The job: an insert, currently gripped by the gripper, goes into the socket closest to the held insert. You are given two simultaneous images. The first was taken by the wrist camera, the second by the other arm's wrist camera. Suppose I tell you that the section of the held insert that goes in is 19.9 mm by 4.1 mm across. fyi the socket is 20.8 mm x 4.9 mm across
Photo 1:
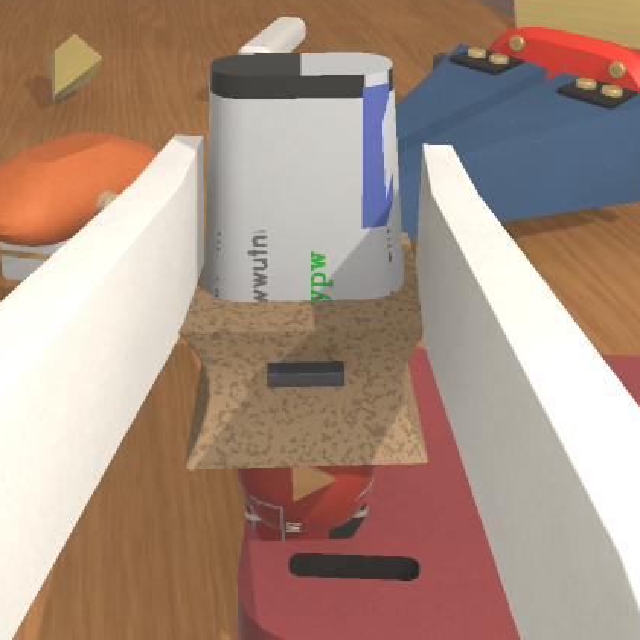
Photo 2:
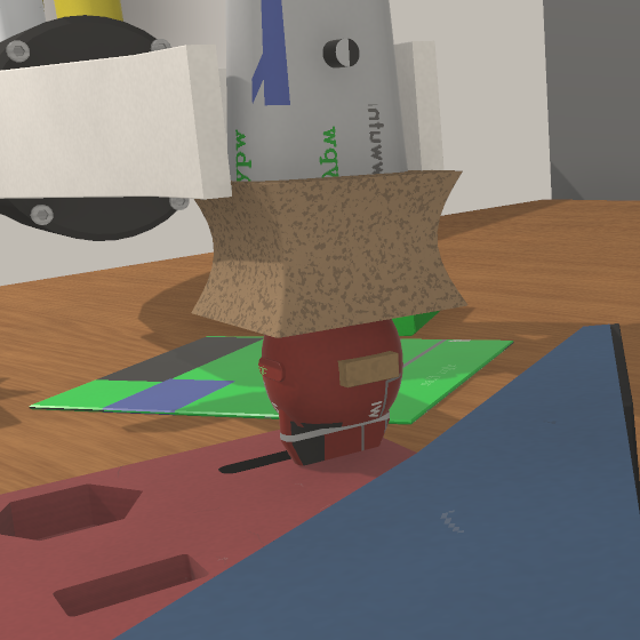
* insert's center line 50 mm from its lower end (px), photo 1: (303, 256)

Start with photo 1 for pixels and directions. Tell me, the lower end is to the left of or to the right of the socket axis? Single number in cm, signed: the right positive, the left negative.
-0.77

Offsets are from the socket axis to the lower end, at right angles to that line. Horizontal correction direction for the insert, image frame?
right

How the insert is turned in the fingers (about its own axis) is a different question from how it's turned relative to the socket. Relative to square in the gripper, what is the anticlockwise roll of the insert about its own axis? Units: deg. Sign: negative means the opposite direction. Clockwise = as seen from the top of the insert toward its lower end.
3.8
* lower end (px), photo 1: (306, 532)

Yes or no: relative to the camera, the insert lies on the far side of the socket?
Yes

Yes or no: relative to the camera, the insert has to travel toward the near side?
Yes

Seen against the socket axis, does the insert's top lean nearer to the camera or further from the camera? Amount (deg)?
further, 0.2 degrees

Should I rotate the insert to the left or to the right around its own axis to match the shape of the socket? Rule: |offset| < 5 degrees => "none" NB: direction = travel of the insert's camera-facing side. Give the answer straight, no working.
none
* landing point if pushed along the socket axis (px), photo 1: (306, 534)
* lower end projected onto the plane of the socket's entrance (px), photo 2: (338, 455)
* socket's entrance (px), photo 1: (353, 566)
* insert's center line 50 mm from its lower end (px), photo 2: (319, 152)
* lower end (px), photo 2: (338, 453)
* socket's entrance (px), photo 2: (279, 457)

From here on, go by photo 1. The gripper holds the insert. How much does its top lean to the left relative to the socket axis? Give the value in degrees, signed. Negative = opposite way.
1.3
